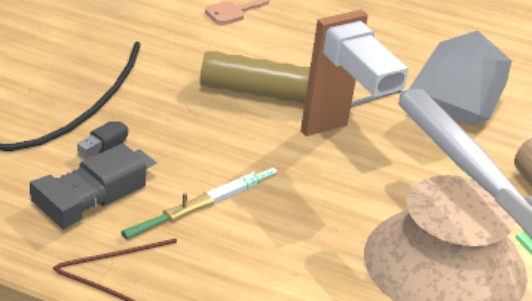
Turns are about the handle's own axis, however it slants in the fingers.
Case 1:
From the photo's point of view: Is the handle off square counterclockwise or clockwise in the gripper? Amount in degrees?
counterclockwise, 29 deg
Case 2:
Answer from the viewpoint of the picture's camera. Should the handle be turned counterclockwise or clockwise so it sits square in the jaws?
clockwise
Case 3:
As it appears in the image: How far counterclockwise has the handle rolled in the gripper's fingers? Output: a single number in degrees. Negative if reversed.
29
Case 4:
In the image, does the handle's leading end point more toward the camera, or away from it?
away
